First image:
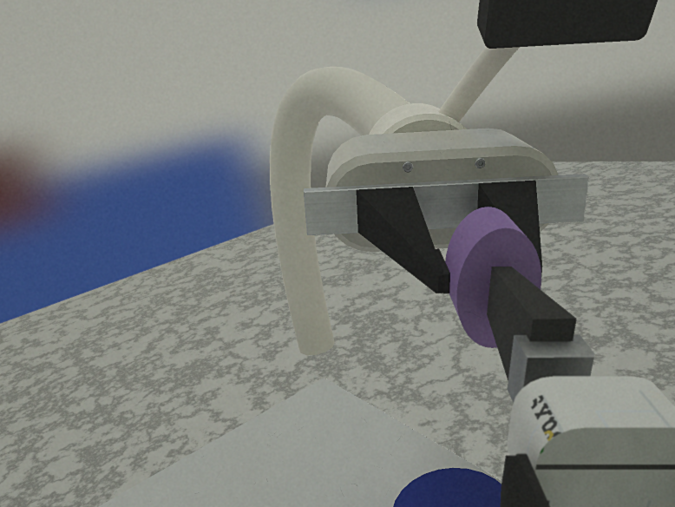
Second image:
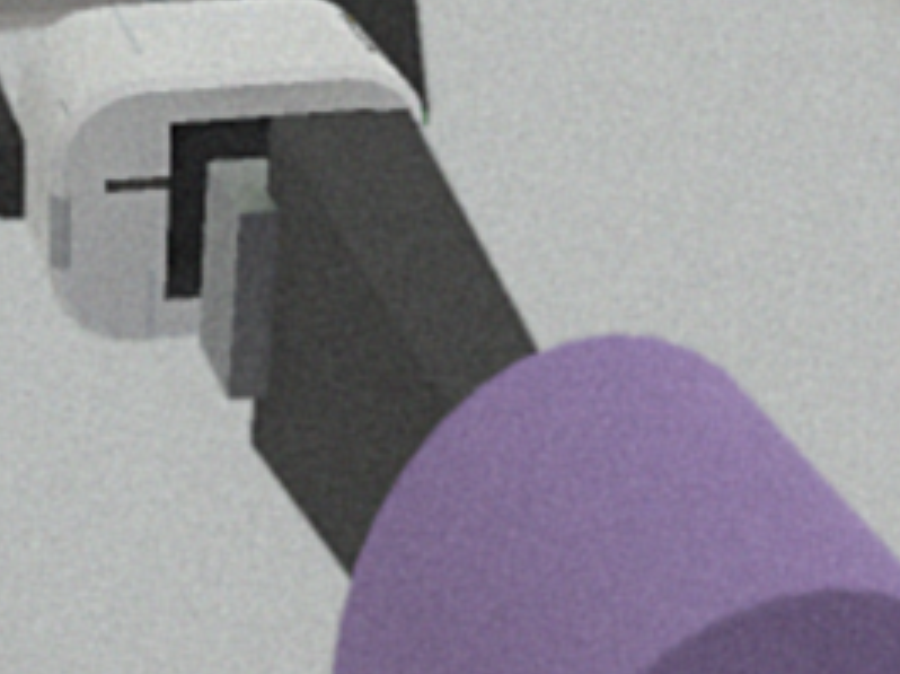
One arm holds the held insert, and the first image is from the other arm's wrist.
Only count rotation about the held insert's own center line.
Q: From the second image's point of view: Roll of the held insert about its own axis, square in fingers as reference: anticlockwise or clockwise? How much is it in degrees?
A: 2° anticlockwise
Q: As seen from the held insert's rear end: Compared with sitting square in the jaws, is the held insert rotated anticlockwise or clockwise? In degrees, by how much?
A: 2° anticlockwise
